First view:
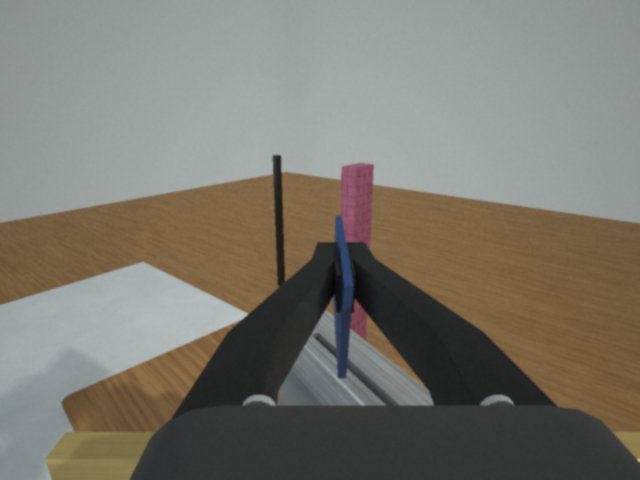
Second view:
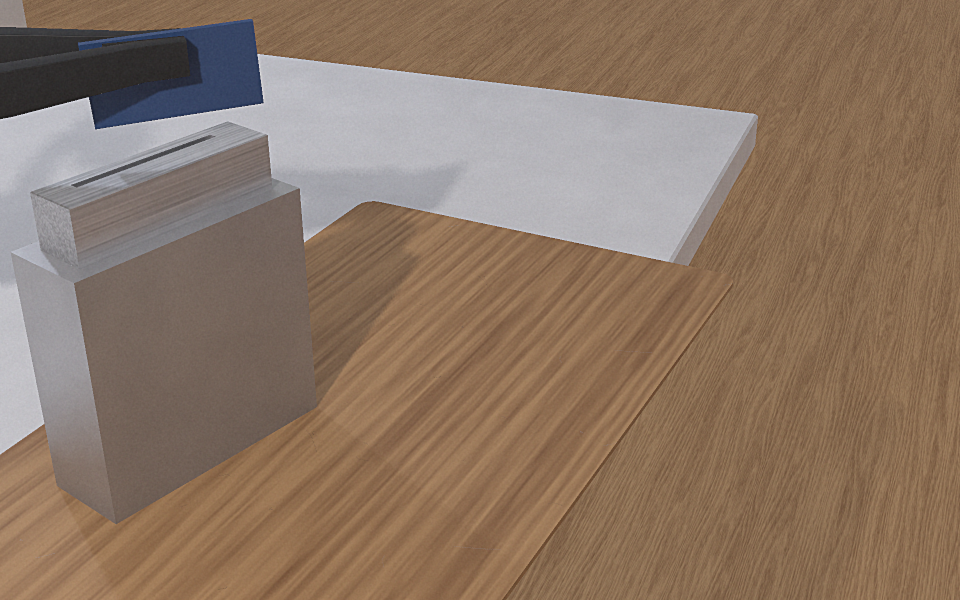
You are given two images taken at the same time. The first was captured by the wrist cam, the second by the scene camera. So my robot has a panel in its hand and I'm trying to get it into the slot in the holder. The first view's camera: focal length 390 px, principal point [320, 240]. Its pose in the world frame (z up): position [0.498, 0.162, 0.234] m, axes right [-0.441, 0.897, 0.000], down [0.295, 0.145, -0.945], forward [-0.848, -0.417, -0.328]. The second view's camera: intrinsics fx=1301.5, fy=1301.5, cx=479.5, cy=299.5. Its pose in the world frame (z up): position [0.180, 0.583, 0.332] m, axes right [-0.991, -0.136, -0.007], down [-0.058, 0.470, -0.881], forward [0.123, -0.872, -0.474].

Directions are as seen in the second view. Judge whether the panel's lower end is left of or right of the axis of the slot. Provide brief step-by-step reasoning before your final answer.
Leading end at [180, 115], slot at [146, 159]
Gap along the axis ≈ 14.0 mm
Pushed straight in, it lands at [184, 147]
Its miss has a component of 39.5 px right
Scale that way ≈ 2.54 px/mm
Offset = 39.5 / 2.54 = 15.6 mm
Answer: Right

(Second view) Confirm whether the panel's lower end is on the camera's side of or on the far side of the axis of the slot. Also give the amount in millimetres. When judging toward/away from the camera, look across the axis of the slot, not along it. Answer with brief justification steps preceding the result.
The second view: leading end at [180, 115], slot at [146, 159]
The first view: leading end at [337, 321], slot at [360, 375]
Let g be the gap along the axis, d the offset away from the second view's camera, and s the offset to the right in the second view
s ≈ 15.5 mm
In the second view it looks 16.3 mm out along the axis: 0.93 g + 0.36 d - 0.01 s = 16.3
In the first view it looks -10.2 mm across the axis (right is positive): -1.0 d - 0.06 s = -10.2
Solving: g = 14.1 mm, d = 9.3 mm
Answer: Far side, 9.3 mm

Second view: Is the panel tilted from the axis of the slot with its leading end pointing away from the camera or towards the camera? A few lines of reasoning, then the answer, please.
Leading end at [180, 115]
30 mm back along its center line: [168, 43]
If it were straight, that would be at [171, 42]
The difference has a component of 0.9 px towards the camera
At about 0.75 px/mm, that's 0.9 / 0.75 = 1.2 mm
Its back end leans asin(1.2 / 30) = 2° that way, so its leading end points away from the camera
Answer: Away

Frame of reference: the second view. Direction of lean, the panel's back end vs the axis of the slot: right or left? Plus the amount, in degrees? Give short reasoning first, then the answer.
Leading end at [180, 115]
30 mm back along its center line: [168, 43]
If it were straight, that would be at [171, 42]
The difference has a component of 3.1 px left
At about 2.61 px/mm, that's 3.1 / 2.61 = 1.2 mm
Its back end leans asin(1.2 / 30) = 2° that way, so its leading end points right
Answer: Left, 2 deg

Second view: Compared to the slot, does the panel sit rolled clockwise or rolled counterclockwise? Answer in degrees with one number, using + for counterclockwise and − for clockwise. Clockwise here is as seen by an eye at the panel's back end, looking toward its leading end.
-32
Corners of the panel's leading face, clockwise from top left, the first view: [332, 283], [337, 283], [346, 378], [337, 378]
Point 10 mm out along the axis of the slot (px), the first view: [361, 353]
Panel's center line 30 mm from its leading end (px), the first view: [342, 254]
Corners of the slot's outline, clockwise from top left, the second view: [70, 185], [209, 134], [216, 136], [76, 187]
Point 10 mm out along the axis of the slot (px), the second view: [143, 136]
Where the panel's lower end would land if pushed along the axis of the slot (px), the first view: [337, 350]
